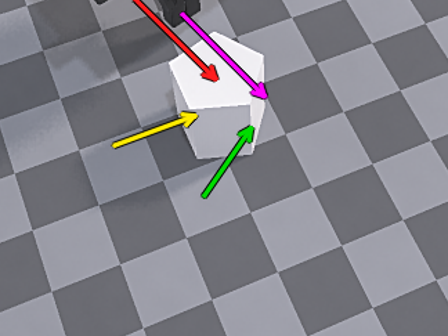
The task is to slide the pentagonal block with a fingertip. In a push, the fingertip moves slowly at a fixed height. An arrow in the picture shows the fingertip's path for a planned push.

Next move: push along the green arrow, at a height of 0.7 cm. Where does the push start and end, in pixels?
From (204, 195) to (250, 128)

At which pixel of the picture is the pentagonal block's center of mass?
(219, 99)

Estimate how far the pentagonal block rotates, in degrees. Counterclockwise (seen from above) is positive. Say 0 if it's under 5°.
35
